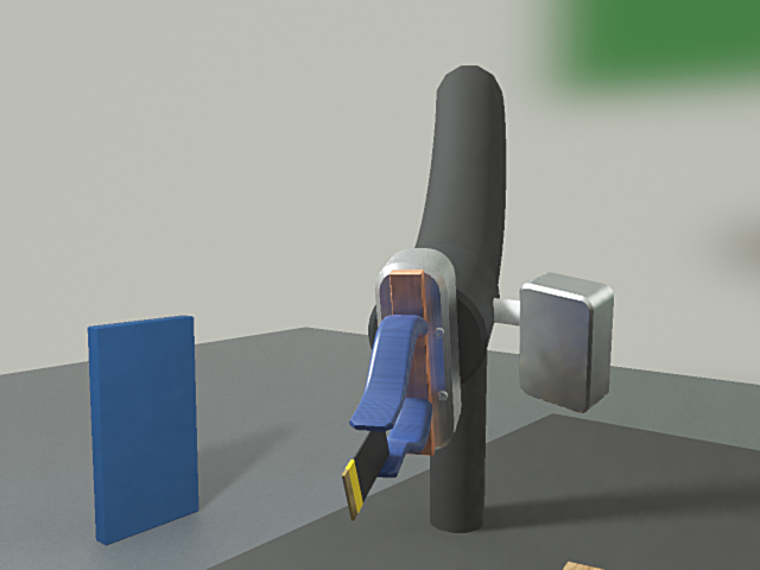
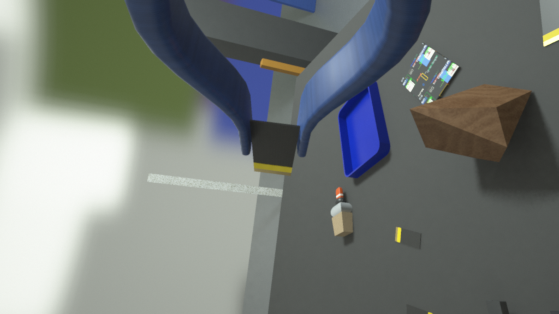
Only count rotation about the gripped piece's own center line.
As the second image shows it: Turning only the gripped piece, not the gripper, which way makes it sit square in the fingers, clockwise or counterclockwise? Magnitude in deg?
Counterclockwise, 6 degrees

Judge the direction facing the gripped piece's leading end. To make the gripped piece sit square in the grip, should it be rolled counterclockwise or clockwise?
Clockwise

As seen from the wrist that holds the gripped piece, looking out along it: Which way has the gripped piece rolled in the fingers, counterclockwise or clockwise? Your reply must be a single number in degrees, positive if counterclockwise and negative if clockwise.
-6

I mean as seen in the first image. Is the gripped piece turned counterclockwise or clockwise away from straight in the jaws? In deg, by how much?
Counterclockwise, 6 degrees
